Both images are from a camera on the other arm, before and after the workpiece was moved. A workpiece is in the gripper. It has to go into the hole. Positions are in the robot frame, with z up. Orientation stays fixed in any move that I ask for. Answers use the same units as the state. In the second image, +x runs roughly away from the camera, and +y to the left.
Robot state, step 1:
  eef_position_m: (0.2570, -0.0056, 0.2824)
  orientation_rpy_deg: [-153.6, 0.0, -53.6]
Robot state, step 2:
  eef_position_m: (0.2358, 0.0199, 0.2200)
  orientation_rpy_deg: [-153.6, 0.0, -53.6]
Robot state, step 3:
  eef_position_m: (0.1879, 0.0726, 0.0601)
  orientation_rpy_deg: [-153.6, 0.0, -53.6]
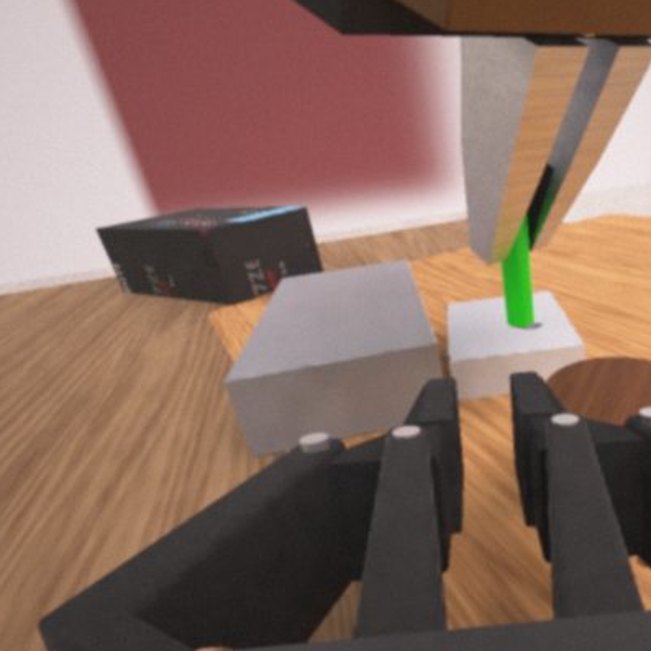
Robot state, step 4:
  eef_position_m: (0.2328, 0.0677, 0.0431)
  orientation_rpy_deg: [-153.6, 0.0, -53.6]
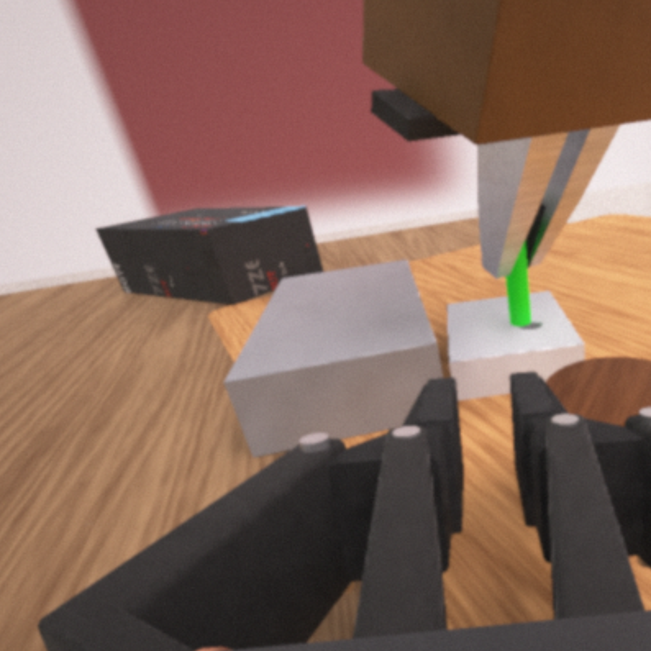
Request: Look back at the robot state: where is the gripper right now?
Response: (0.2328, 0.0677, 0.0431)
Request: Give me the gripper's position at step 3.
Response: (0.1879, 0.0726, 0.0601)
